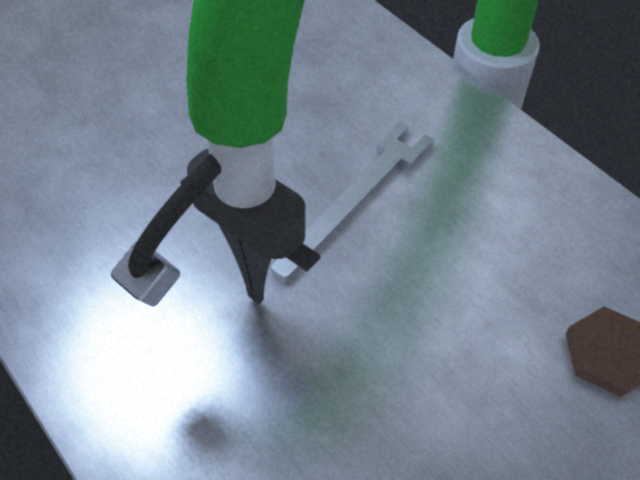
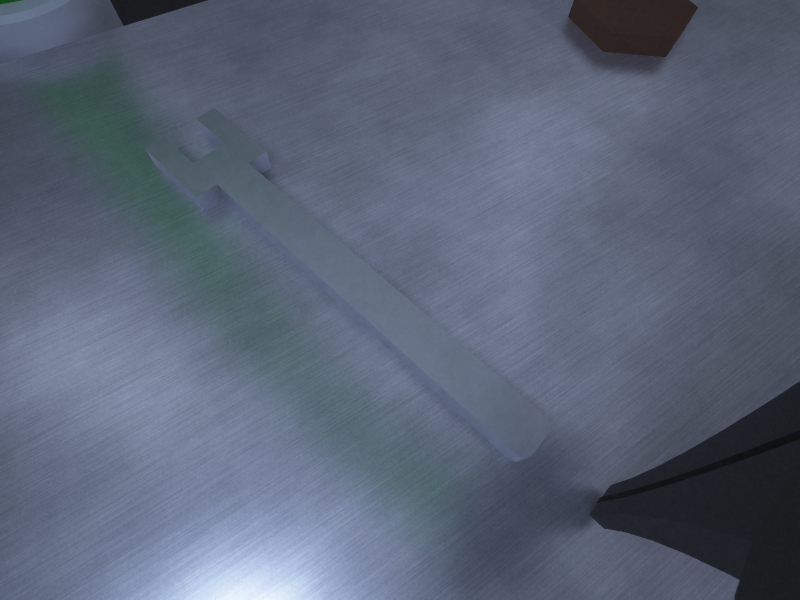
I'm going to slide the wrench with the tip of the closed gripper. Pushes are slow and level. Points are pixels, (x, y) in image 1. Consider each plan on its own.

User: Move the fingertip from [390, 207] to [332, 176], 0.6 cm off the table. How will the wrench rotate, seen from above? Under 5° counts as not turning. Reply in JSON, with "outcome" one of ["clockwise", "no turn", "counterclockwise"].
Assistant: {"outcome": "counterclockwise"}

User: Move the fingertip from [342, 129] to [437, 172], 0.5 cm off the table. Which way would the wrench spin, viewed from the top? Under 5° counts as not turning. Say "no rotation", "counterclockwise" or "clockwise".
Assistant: clockwise

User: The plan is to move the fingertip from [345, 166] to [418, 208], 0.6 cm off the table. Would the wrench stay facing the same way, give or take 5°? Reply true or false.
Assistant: false

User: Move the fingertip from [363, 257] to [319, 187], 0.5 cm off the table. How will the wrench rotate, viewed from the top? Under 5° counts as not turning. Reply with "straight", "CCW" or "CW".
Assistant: CW

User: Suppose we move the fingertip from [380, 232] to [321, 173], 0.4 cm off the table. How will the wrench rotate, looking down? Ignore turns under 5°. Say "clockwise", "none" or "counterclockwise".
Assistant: clockwise

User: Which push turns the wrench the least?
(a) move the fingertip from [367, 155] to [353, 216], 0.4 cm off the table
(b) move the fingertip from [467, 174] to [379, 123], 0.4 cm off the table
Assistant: (a)

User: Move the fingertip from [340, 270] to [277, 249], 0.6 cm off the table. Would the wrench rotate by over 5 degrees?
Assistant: Yes.

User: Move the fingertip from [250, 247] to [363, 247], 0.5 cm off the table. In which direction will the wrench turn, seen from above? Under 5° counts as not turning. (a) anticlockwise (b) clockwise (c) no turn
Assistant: a

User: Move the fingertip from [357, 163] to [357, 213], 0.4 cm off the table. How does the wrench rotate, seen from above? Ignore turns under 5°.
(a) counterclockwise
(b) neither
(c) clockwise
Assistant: b
